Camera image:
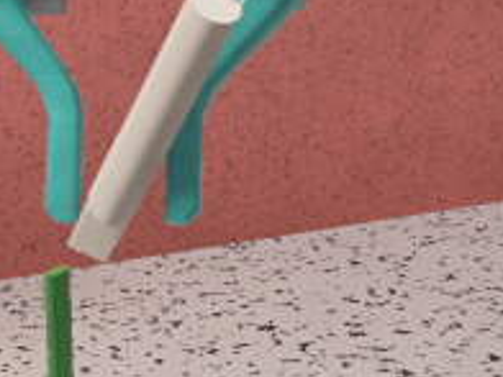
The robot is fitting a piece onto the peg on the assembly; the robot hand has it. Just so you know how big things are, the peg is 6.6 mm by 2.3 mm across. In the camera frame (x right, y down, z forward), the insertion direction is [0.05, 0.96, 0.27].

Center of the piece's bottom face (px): [93, 238]
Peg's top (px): [57, 270]
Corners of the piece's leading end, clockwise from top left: [80, 213], [119, 231], [106, 265], [66, 246]
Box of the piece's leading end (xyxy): [66, 213, 119, 265]
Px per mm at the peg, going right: 5.8
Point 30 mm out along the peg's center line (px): [50, 100]
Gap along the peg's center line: 0.65 cm
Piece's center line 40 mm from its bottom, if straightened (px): [86, 2]
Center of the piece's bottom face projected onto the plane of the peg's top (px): [94, 275]

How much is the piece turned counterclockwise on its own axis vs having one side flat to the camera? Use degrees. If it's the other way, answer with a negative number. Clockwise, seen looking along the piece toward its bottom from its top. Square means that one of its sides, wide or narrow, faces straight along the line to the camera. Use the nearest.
2.8

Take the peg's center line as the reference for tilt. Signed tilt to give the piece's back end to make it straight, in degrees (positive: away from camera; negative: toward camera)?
+19.9°

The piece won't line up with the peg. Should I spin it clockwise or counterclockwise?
Spin it 21.7° clockwise.

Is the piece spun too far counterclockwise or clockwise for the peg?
Counterclockwise

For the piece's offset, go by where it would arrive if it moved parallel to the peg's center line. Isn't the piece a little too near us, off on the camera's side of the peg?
Yes

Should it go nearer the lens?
No

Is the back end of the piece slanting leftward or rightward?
It slants rightward.

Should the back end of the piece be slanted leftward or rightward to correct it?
It should be slanted leftward.

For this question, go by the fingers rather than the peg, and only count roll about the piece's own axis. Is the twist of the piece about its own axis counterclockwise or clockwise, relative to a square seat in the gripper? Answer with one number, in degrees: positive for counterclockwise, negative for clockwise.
-3.7
